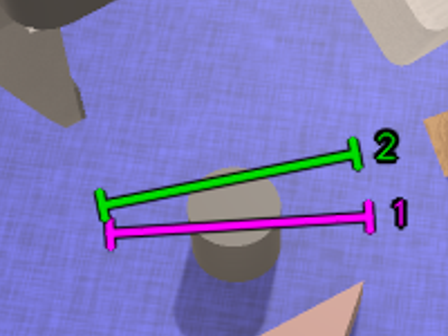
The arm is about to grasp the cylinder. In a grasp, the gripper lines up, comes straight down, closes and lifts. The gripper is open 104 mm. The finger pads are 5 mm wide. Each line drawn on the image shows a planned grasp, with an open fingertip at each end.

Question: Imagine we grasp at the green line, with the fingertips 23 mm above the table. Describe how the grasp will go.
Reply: A finger catches its edge, and pushes it aside.
